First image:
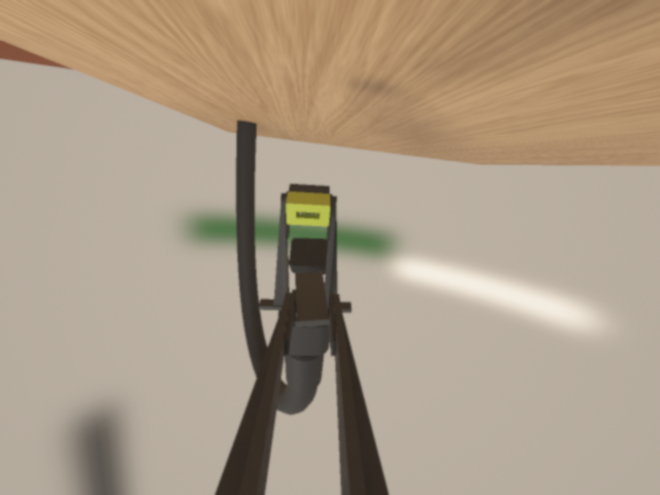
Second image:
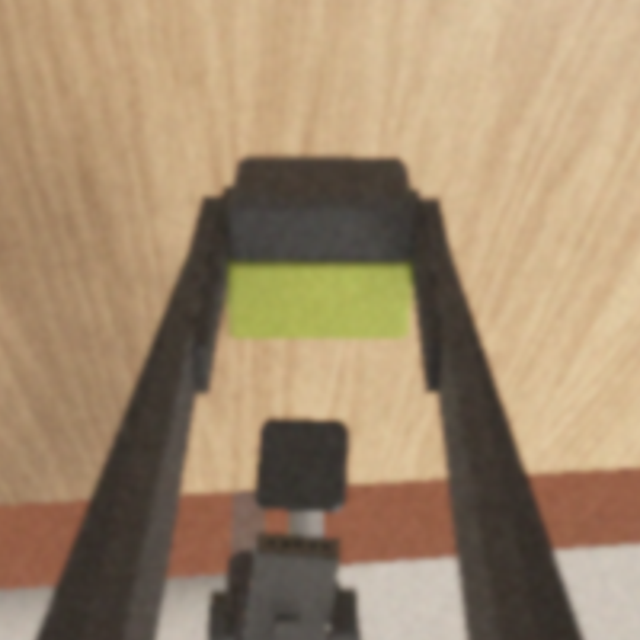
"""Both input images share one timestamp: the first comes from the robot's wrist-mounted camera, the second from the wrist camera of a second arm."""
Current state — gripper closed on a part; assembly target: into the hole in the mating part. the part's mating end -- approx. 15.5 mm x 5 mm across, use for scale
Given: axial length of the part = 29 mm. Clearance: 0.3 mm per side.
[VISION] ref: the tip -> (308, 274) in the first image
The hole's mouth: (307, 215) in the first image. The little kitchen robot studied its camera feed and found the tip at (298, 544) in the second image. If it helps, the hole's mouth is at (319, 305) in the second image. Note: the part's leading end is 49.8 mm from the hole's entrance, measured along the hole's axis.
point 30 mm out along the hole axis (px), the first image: (305, 248)
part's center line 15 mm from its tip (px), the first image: (310, 297)
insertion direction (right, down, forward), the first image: [0.00, -0.74, 0.68]
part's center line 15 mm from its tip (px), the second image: (288, 609)
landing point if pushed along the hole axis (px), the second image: (302, 306)
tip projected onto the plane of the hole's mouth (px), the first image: (312, 215)
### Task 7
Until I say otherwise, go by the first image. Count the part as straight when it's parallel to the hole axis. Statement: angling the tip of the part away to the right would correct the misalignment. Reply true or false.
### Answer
true
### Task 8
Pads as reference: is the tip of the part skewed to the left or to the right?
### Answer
left
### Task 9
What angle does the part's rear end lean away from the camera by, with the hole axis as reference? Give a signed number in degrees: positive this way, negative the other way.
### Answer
0.2
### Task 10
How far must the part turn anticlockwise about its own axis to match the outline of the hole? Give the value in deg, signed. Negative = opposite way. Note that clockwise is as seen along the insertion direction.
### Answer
0.6
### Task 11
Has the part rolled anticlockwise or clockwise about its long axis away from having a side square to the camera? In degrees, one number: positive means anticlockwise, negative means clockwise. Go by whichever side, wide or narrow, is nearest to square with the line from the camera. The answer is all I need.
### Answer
-4.6
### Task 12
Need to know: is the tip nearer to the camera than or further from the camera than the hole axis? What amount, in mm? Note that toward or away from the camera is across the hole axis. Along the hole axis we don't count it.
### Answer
0.1 mm further
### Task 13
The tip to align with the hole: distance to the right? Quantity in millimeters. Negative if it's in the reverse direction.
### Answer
-2.9
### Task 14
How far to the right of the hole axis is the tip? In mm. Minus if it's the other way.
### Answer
2.9
